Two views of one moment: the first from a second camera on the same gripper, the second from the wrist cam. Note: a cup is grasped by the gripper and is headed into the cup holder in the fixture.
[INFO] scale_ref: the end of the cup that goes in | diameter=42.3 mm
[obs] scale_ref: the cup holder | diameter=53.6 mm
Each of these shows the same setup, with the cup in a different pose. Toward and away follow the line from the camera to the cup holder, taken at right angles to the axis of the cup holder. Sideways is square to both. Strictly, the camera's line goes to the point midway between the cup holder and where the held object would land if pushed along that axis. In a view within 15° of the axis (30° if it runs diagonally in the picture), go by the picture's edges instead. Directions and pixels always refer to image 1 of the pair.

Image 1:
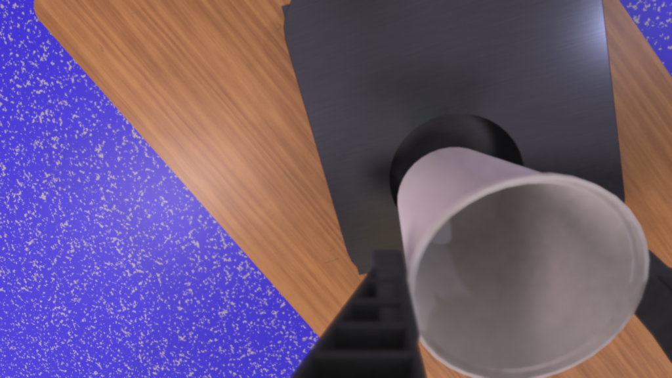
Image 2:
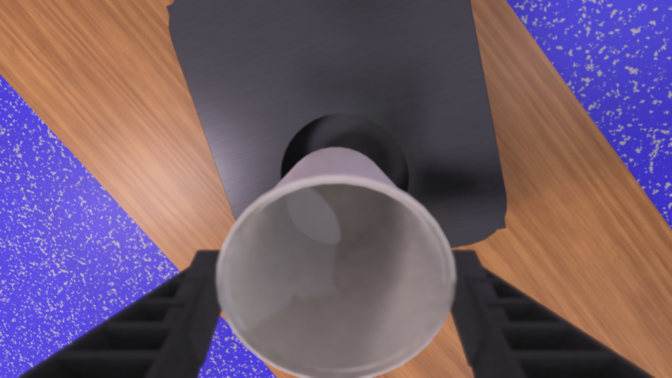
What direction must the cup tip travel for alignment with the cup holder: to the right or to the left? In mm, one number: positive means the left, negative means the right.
-5

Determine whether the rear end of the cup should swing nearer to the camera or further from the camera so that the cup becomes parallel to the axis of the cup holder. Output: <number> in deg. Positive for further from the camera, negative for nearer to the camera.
-8

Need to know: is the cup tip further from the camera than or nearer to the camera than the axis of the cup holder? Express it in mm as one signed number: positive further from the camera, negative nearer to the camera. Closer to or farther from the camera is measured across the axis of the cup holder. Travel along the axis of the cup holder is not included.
5
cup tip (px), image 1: [449, 198]
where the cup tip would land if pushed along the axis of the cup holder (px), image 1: [448, 195]
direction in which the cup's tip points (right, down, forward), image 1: [0.00, -0.32, 0.95]

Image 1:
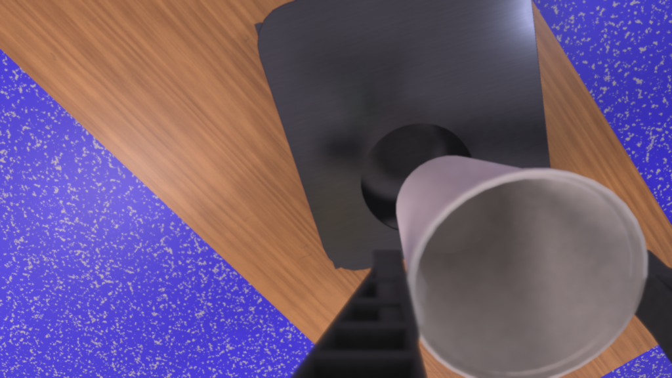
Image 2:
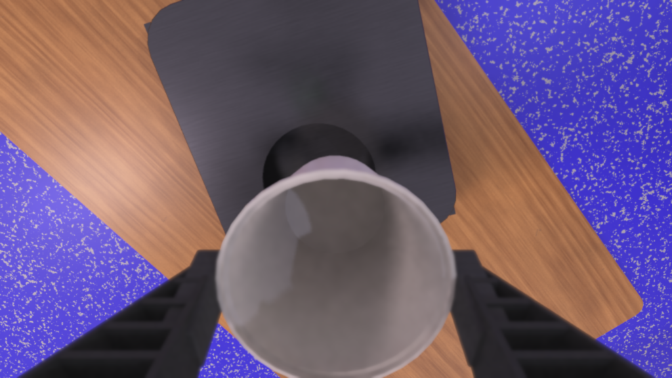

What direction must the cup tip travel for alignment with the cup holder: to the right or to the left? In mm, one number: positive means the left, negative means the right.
7

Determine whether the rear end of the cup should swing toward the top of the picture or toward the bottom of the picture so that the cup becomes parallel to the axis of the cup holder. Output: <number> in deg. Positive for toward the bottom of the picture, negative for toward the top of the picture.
3

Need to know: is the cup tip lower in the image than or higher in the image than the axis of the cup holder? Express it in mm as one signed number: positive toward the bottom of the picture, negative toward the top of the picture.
4
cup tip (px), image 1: [448, 206]
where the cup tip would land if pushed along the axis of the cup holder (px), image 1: [432, 187]
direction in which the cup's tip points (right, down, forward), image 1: [-0.01, -0.26, 0.97]
